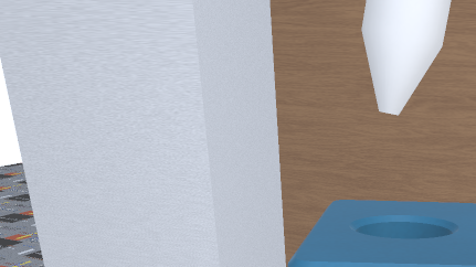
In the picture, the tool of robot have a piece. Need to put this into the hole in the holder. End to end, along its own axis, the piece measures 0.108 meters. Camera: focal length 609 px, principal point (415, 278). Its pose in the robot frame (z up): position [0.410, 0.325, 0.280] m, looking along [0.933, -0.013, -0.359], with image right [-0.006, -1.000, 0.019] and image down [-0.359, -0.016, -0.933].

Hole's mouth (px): (404, 225)
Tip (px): (388, 113)
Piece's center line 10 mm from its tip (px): (399, 55)
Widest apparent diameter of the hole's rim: 97 px
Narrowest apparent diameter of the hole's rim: 21 px
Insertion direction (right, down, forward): [-0.03, 0.96, 0.29]
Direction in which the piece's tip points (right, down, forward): [-0.19, 0.95, 0.26]
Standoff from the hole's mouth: 0.0204 m
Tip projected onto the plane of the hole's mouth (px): (387, 223)
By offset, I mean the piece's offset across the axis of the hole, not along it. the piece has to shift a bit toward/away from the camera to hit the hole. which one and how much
toward, 1.5 mm
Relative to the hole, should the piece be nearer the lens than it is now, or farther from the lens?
Nearer
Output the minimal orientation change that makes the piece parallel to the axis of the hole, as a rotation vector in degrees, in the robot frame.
[-9, -2, 1]
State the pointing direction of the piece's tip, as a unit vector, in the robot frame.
[-0.09, 0.17, -0.98]
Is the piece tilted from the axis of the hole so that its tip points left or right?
Left
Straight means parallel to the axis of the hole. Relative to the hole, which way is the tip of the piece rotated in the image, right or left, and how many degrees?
Left, 9 degrees
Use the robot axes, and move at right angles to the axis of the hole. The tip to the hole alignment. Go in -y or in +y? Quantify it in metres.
-y, 0.0033 m
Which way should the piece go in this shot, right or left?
It should go right.
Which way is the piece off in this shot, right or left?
It's off to the left.
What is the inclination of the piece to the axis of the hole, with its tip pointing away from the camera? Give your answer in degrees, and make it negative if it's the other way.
-1
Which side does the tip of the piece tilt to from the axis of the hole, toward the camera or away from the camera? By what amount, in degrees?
Toward, 1 degree
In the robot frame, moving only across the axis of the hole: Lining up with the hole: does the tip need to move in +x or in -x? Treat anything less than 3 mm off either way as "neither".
neither
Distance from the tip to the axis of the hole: 0.0036 m
